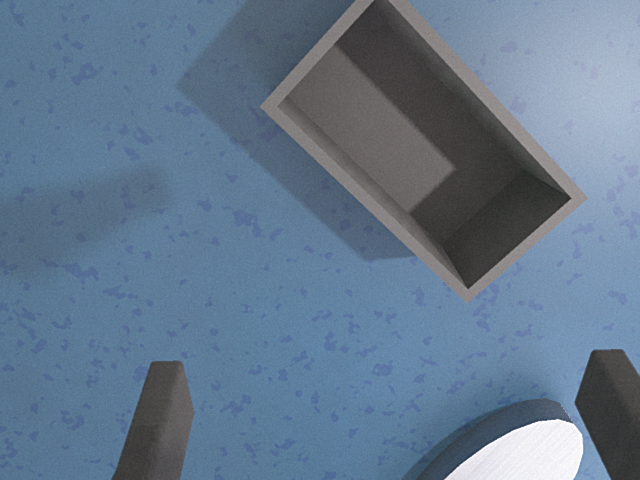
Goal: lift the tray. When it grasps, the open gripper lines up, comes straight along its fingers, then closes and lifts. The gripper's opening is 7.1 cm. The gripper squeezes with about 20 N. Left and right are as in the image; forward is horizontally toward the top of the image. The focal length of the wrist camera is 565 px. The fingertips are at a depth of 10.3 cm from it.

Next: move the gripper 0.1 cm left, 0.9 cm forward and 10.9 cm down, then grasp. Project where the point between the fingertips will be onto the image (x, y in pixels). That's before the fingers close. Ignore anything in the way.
(348, 189)

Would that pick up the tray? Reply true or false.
true

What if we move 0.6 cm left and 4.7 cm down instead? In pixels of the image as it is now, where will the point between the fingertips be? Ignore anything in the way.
(342, 279)

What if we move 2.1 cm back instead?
(380, 477)

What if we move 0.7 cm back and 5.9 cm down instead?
(361, 285)
